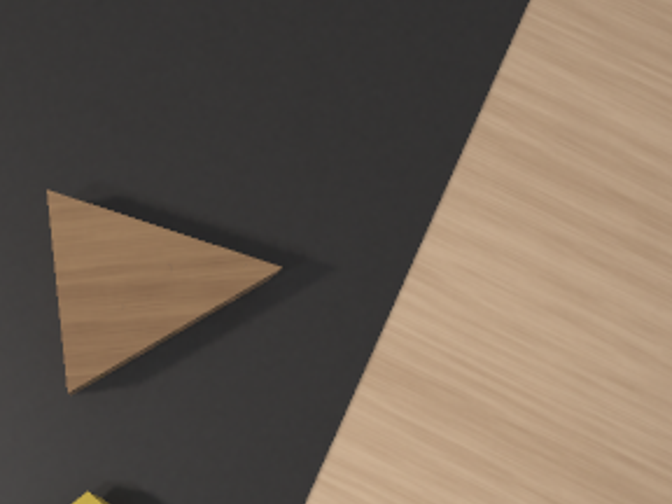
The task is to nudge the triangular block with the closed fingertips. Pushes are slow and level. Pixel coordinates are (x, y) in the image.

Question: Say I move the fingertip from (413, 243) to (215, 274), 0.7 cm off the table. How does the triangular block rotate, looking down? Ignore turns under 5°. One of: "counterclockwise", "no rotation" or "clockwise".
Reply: no rotation
